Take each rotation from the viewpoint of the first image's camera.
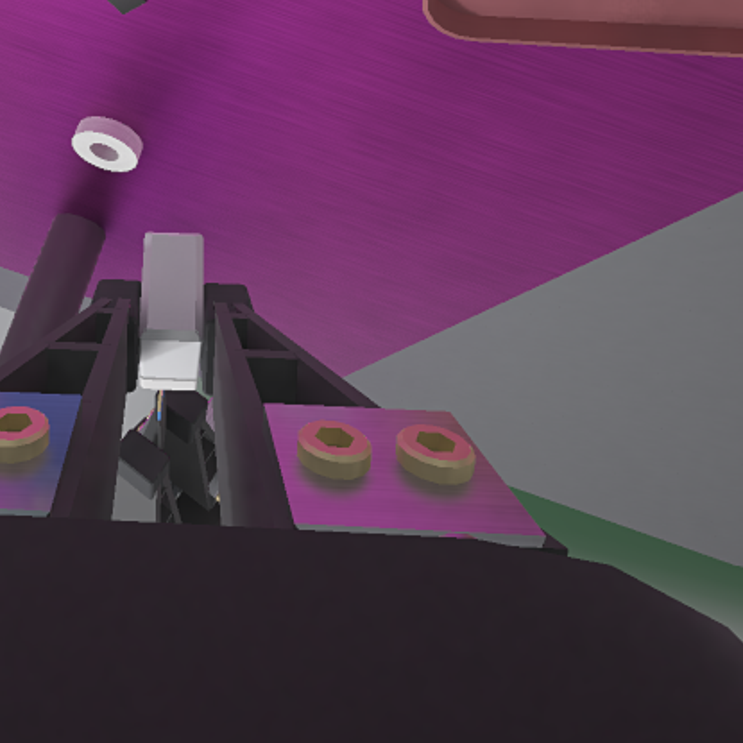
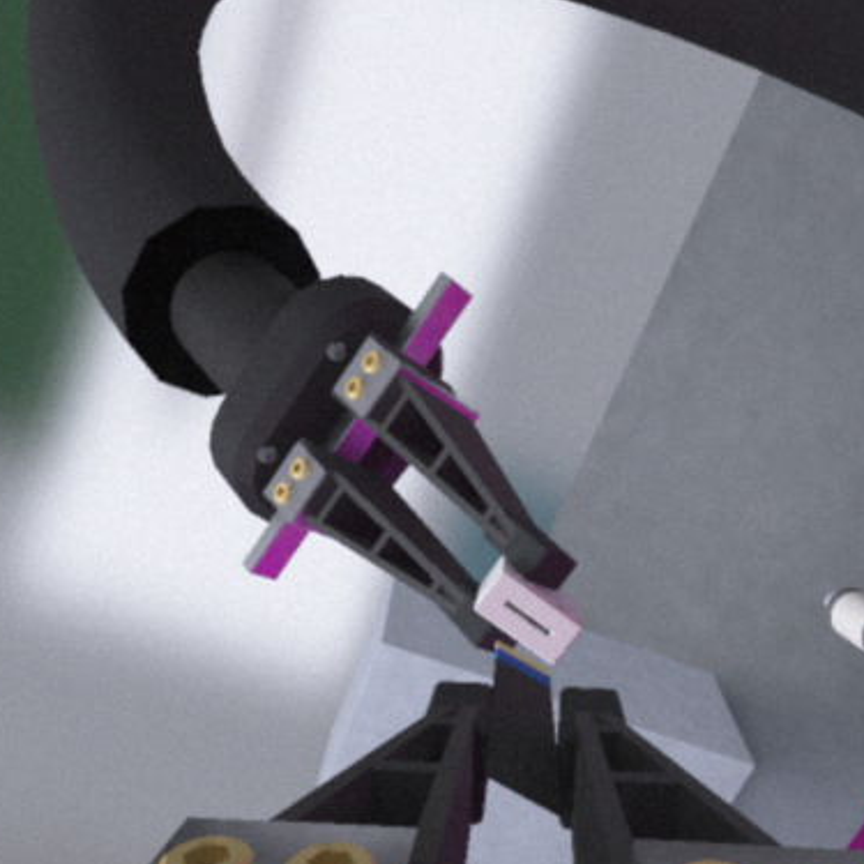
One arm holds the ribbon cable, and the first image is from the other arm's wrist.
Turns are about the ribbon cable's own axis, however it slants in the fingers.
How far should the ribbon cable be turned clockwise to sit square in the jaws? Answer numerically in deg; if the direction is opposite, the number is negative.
28.1
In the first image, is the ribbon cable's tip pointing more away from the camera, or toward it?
toward
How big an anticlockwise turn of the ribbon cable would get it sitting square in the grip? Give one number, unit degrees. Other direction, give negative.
-28.1
